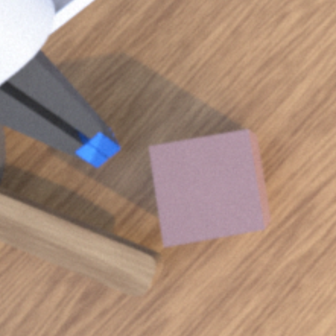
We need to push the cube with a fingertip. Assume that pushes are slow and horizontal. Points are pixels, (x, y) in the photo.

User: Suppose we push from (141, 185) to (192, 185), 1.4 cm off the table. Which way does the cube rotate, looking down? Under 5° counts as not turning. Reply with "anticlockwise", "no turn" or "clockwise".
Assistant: no turn
